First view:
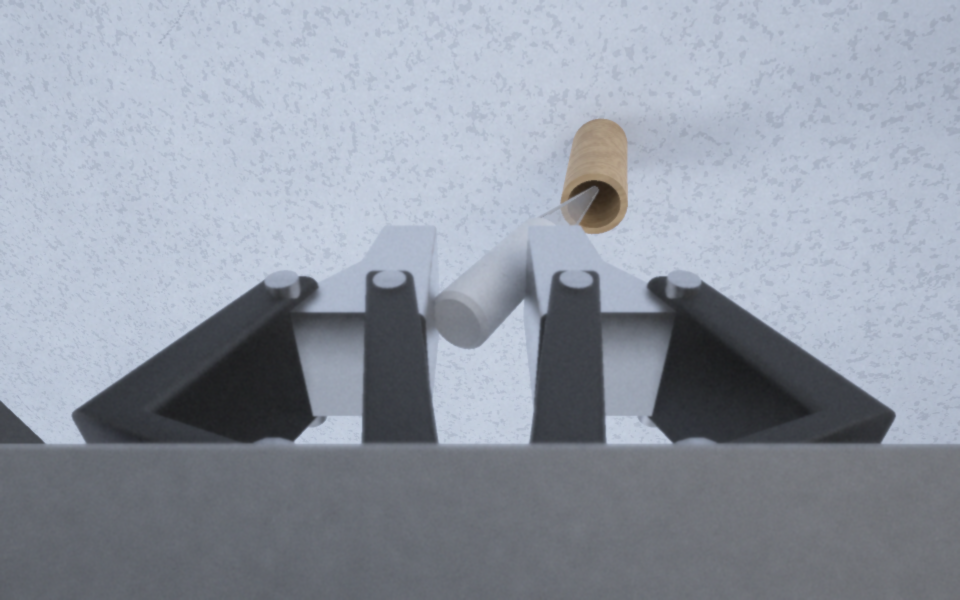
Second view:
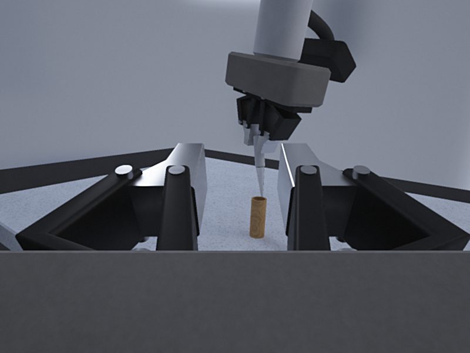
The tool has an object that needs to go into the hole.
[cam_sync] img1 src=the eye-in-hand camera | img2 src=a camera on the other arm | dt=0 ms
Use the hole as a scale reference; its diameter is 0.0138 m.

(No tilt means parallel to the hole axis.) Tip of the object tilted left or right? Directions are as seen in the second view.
Right
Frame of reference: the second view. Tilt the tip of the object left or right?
Left
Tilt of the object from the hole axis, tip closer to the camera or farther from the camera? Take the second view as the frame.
closer
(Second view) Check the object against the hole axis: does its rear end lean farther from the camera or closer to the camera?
farther
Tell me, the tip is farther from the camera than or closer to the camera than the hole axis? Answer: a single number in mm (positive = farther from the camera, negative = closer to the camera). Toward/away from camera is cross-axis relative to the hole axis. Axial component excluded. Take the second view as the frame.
2.8
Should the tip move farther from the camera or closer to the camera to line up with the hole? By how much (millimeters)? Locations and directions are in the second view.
closer, 2.8 mm
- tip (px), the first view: (594, 189)
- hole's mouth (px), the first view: (593, 204)
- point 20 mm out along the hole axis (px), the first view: (589, 241)
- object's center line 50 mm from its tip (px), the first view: (511, 270)
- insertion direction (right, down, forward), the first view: [0.20, -0.56, 0.80]
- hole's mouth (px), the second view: (259, 198)
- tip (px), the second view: (262, 197)
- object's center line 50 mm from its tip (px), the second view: (259, 153)
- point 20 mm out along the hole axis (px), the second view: (260, 181)
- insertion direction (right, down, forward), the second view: [-0.04, 0.97, 0.25]
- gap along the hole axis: 0.4 mm
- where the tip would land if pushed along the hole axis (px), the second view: (262, 198)
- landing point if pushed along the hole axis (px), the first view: (594, 189)
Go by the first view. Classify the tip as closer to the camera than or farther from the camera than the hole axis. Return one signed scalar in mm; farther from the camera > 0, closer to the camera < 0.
-4.4
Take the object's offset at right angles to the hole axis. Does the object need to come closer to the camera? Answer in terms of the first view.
No.
